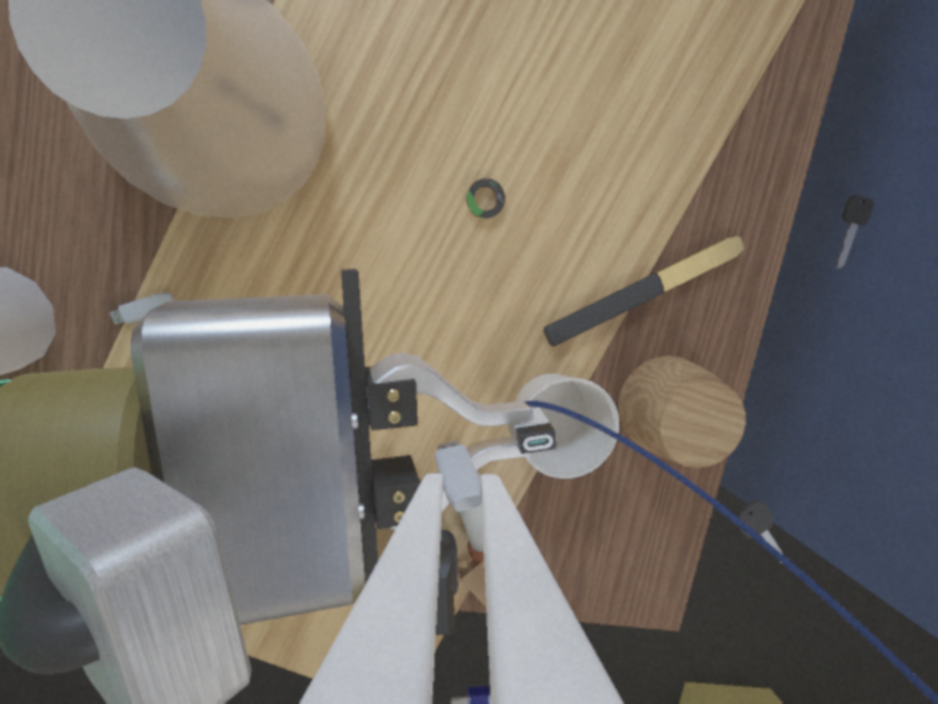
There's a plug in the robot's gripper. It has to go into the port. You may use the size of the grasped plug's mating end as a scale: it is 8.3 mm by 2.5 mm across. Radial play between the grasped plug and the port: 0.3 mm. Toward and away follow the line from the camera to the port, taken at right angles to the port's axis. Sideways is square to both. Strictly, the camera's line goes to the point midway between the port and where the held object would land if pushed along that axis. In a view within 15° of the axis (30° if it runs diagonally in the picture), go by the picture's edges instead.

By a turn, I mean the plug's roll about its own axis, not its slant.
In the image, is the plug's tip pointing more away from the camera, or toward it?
away
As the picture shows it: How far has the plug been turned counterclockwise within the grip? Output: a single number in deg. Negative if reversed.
9
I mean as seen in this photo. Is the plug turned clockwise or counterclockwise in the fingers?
counterclockwise
